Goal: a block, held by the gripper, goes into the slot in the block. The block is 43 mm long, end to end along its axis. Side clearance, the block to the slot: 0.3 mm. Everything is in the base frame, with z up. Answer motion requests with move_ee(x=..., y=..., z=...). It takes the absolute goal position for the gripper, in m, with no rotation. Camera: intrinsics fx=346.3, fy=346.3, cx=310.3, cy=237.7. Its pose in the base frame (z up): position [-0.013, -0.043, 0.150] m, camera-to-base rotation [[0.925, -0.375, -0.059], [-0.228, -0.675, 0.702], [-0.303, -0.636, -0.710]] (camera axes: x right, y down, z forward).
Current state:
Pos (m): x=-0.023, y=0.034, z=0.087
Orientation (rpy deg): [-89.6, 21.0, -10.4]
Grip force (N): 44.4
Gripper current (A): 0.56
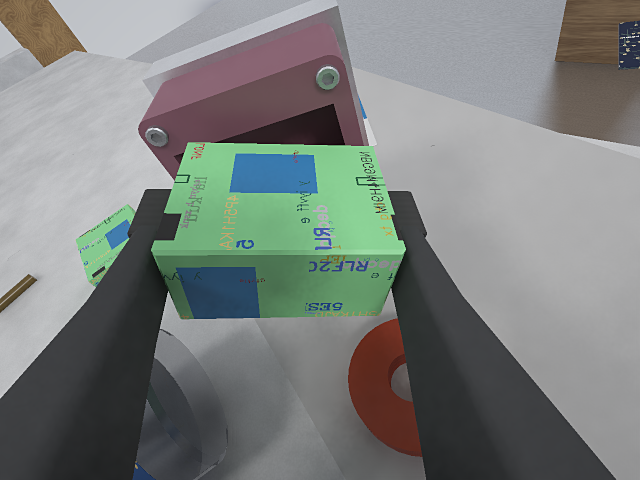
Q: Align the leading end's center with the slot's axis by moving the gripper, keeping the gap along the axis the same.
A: move_ee(x=-0.028, y=0.035, z=0.088)
